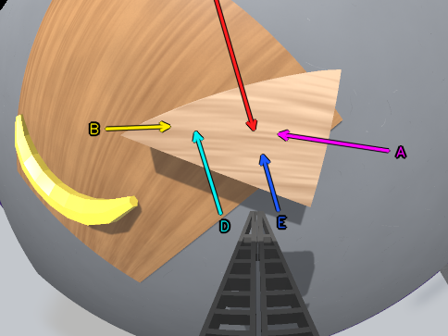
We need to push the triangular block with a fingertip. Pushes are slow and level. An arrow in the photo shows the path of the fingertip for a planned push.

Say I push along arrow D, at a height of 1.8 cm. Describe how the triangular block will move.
It slides, and turns clockwise by about 20° (seen from above).

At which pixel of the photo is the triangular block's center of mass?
(253, 129)

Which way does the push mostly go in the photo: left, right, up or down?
up

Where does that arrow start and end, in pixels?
From (220, 213) to (195, 132)
